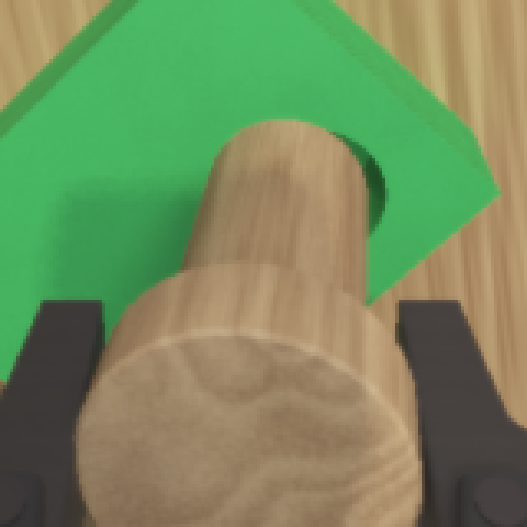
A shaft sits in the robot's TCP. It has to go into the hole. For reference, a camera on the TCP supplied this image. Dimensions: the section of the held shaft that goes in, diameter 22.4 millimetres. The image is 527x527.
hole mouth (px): (311, 197)
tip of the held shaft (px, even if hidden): (288, 184)
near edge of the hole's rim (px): (306, 129)
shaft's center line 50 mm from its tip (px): (244, 474)

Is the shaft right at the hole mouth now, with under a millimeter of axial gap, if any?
no
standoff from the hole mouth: 5.8 mm
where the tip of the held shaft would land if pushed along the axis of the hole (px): (286, 162)
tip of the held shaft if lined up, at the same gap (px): (313, 219)

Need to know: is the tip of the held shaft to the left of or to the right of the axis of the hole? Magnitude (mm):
left, 3.2 mm

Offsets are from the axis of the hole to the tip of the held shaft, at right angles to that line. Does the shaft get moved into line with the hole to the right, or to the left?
right

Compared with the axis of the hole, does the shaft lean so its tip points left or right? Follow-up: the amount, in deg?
right, 6.5 degrees

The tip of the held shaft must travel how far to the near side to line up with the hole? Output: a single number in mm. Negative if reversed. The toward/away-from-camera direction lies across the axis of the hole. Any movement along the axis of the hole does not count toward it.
-6.1

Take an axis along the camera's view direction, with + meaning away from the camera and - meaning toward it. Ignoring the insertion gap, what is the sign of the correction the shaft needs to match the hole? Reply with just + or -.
+
